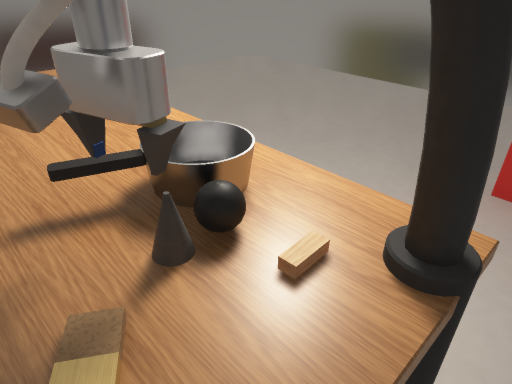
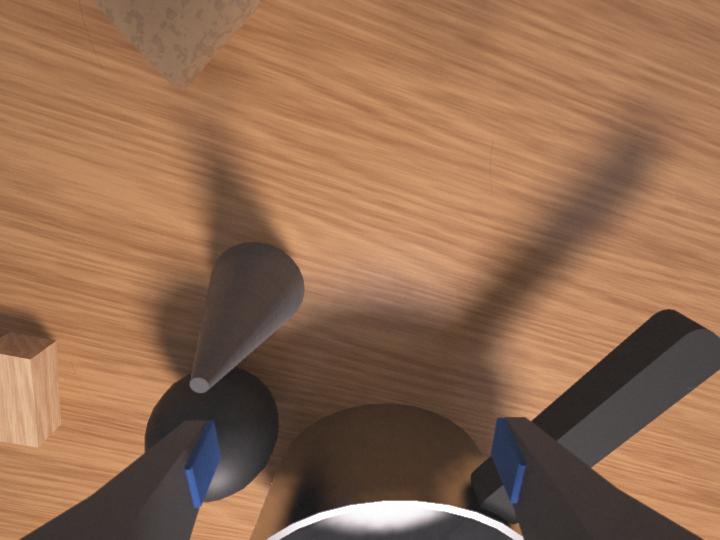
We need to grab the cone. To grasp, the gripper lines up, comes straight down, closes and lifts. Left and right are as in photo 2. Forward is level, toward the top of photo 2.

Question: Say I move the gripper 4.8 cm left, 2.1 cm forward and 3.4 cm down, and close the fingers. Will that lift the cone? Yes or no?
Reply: No

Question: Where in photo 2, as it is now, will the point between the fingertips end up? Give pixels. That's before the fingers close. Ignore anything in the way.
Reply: [208, 306]
